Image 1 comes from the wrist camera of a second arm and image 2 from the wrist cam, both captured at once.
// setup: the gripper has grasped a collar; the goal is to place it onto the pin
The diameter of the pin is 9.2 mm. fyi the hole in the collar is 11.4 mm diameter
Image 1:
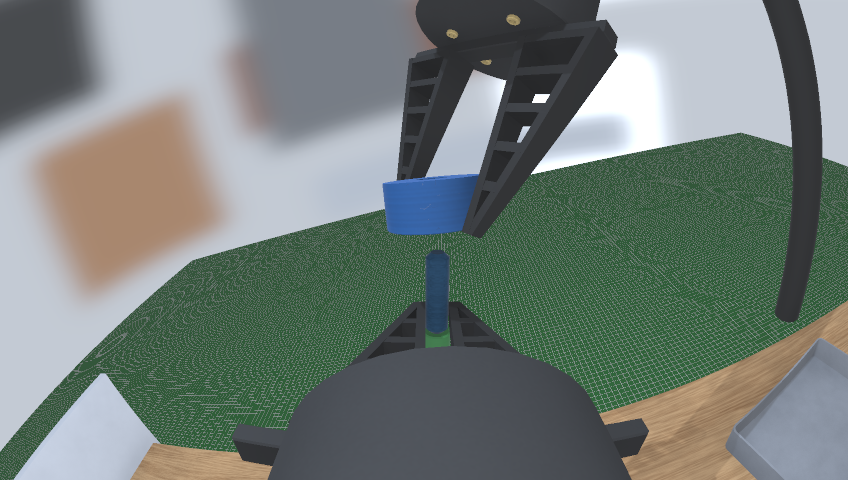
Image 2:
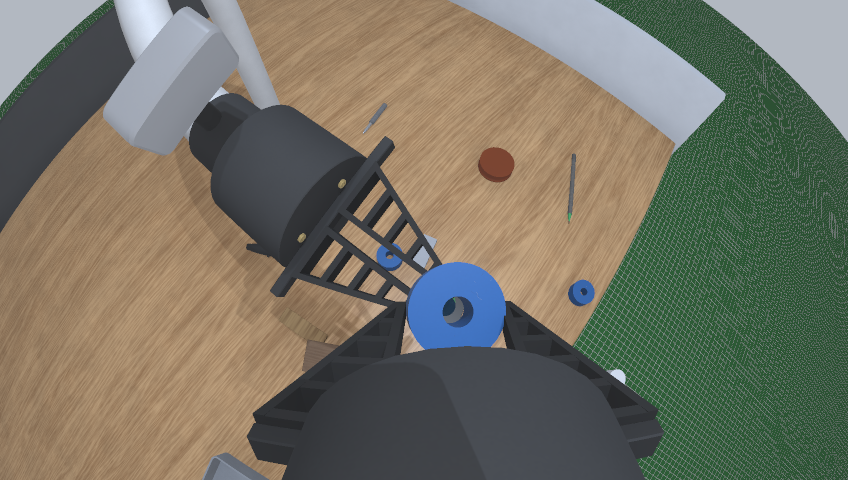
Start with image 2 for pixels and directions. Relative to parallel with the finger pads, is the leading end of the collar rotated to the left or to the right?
left

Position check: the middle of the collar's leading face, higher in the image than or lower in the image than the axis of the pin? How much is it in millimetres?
lower, 1 mm

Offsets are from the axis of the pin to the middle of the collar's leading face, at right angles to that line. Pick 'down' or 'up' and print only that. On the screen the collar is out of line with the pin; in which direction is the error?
down

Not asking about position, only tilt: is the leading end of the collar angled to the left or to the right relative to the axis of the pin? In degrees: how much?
left, 8°

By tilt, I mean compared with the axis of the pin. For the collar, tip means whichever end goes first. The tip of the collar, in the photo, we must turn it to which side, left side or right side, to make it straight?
right
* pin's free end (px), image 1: (437, 252)
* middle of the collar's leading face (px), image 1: (436, 225)
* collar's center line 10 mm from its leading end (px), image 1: (433, 198)
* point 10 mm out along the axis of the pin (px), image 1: (437, 226)
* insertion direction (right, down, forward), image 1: [0.00, 0.95, 0.30]
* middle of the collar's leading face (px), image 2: (450, 309)
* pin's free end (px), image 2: (445, 305)
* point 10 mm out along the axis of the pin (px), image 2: (445, 307)
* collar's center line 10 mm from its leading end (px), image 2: (454, 310)
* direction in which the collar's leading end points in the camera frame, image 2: [-0.10, 0.14, 0.99]
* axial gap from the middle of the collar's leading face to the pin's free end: 10 mm
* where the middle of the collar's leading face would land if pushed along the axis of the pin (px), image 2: (449, 307)
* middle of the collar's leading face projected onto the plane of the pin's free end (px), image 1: (435, 250)

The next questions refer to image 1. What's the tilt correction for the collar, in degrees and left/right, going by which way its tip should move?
6° left
